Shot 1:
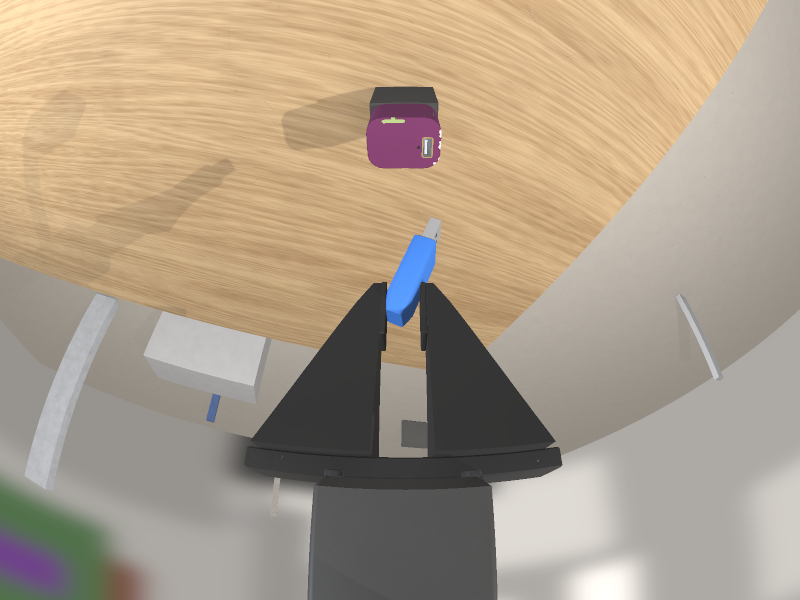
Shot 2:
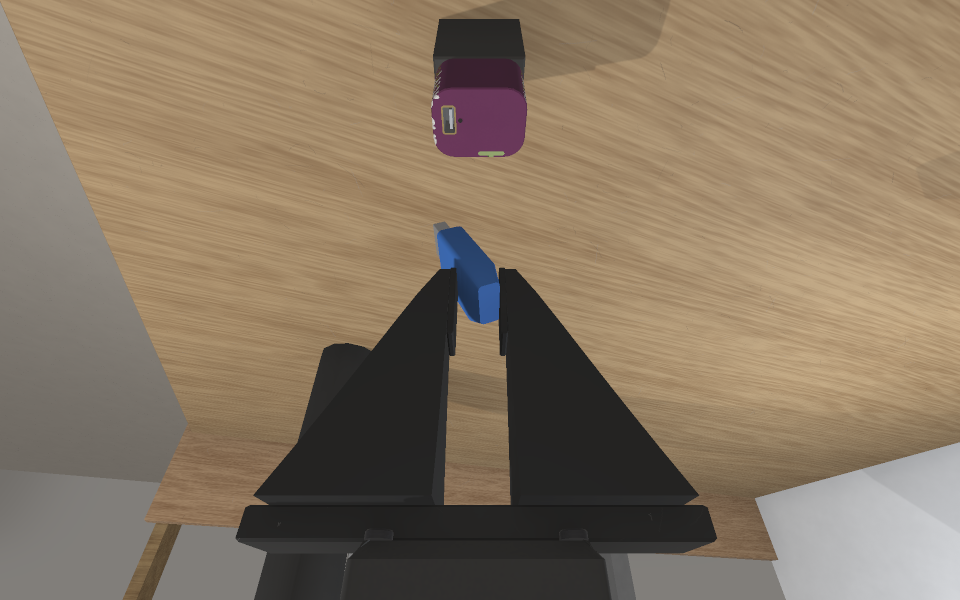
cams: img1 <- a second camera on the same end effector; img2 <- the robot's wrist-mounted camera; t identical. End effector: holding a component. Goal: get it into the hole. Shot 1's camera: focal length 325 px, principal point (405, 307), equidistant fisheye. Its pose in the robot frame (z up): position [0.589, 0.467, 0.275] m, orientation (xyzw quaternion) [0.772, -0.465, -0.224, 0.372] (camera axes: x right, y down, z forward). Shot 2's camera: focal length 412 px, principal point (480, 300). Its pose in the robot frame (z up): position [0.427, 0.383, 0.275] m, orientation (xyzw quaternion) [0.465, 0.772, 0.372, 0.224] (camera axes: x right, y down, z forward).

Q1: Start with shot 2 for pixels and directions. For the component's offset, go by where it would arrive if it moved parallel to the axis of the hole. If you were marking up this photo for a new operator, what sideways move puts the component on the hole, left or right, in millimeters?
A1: Left, 1 mm
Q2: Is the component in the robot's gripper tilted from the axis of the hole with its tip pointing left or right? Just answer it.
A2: left
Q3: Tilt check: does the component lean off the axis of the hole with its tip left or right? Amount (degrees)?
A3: left, 20°
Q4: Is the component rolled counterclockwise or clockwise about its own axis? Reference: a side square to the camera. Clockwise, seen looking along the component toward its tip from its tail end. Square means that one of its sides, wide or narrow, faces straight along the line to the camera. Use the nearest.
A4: clockwise
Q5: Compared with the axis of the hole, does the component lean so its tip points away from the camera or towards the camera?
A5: away
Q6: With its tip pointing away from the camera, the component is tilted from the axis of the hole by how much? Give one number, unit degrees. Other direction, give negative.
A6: 20
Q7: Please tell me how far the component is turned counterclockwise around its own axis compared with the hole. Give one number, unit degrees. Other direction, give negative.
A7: 0
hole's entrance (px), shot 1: (427, 147)
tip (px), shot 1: (435, 227)
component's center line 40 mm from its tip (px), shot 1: (397, 310)
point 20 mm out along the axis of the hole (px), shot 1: (429, 161)
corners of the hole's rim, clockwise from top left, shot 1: (423, 138), (432, 138), (431, 156), (422, 156)
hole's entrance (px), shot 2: (448, 120)
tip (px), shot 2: (440, 238)
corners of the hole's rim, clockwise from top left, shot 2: (442, 107), (453, 107), (455, 133), (444, 133)
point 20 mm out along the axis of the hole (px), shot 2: (446, 143)
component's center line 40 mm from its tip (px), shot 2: (485, 297)
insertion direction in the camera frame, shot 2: [0.00, -0.78, 0.62]
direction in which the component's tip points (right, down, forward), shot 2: [-0.38, -0.53, 0.76]
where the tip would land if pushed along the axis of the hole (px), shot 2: (450, 119)
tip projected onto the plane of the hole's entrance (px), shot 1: (425, 148)
